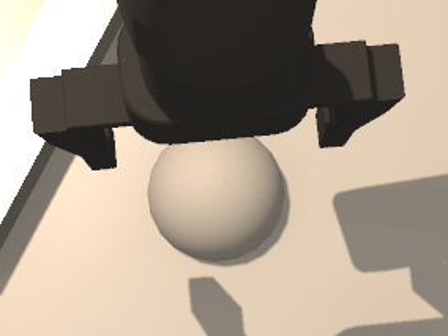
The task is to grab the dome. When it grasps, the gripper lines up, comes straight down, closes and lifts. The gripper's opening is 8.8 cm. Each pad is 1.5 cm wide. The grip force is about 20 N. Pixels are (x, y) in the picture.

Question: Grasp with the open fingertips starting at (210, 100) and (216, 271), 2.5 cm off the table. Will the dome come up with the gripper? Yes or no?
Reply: No
